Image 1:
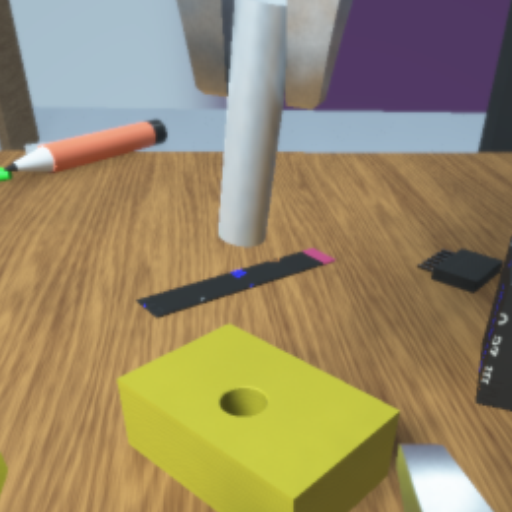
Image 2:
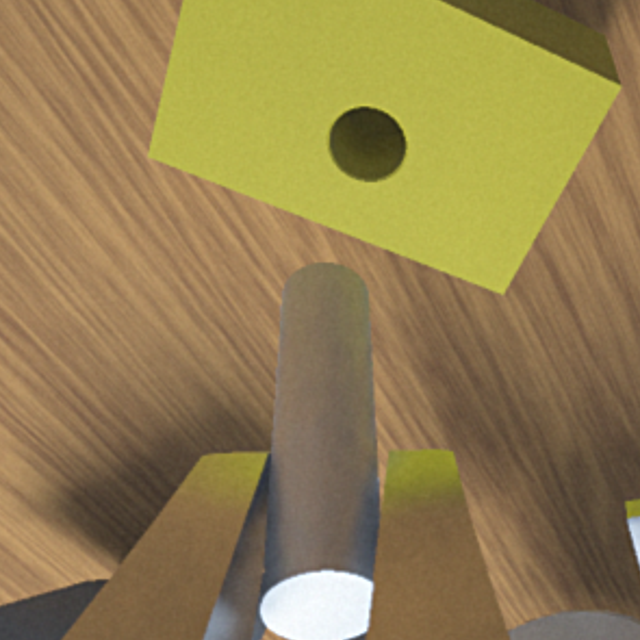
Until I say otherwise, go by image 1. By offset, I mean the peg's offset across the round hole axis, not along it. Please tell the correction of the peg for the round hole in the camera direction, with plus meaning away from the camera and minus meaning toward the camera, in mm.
-0.7 mm
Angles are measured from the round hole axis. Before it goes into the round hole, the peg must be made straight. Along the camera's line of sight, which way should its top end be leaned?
Away from the camera
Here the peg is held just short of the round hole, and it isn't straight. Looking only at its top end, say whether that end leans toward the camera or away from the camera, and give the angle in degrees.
Toward the camera, 6°
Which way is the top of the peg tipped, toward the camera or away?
toward
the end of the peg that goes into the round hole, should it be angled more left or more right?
right
